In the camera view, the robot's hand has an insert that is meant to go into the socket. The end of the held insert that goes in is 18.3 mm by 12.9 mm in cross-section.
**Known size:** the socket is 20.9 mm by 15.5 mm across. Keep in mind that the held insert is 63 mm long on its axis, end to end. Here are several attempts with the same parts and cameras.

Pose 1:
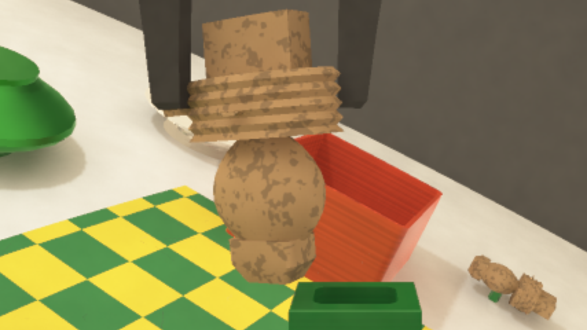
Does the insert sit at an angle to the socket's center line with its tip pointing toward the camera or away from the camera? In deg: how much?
toward, 0.9°
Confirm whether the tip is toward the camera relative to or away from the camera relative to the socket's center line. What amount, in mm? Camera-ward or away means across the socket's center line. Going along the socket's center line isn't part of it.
toward, 2 mm
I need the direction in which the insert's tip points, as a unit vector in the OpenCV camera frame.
[0.06, 0.96, 0.27]

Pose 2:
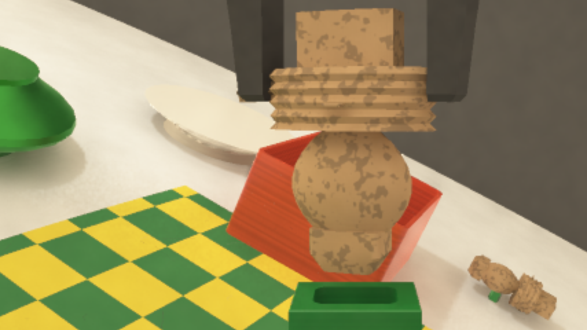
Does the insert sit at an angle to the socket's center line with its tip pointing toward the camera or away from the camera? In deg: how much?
0.0°
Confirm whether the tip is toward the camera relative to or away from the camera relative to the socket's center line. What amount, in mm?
away, 2 mm
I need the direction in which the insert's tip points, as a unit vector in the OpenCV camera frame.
[0.00, 0.96, 0.28]

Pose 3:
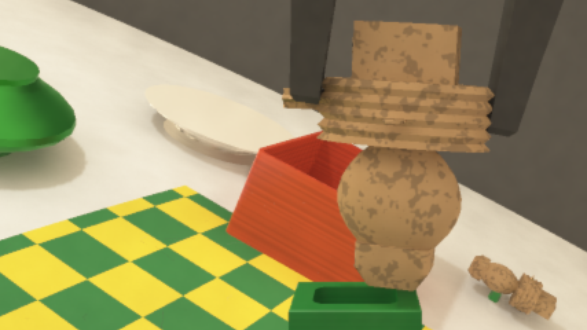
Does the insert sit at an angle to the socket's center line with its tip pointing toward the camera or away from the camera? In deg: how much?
away, 2.3°
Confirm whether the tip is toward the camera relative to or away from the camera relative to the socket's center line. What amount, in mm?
0 mm
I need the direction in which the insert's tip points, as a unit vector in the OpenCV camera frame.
[-0.05, 0.95, 0.32]

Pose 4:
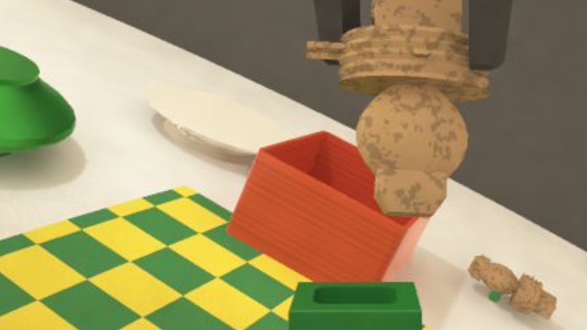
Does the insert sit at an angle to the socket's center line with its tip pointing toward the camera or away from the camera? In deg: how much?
toward, 17.2°
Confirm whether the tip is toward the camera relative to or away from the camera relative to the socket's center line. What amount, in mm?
away, 16 mm
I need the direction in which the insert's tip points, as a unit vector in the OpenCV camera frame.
[-0.05, 1.00, -0.02]

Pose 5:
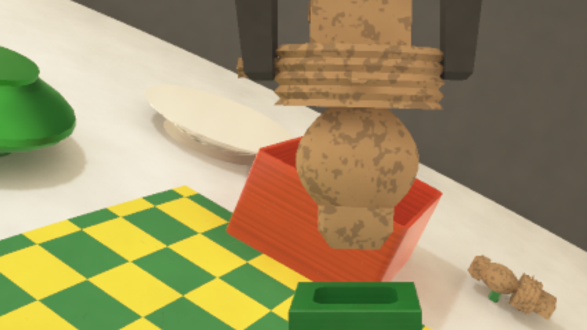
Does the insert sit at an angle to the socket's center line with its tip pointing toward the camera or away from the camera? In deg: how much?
0.0°
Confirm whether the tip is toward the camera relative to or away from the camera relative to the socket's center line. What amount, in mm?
away, 5 mm
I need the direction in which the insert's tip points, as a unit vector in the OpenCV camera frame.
[-0.03, 0.96, 0.28]
